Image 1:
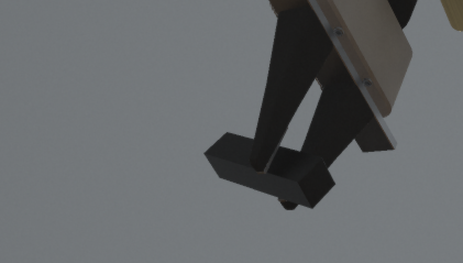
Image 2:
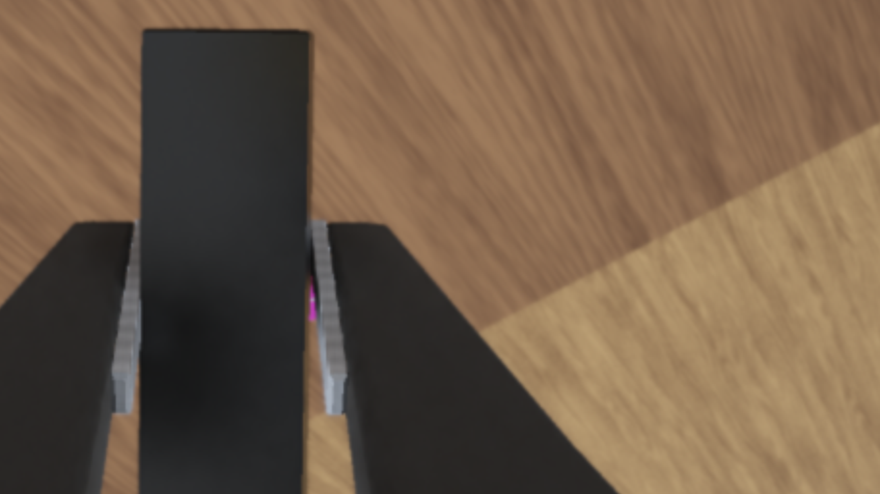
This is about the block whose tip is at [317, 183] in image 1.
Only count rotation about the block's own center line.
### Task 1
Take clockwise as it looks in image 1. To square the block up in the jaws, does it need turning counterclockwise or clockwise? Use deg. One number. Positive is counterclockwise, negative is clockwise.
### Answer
6
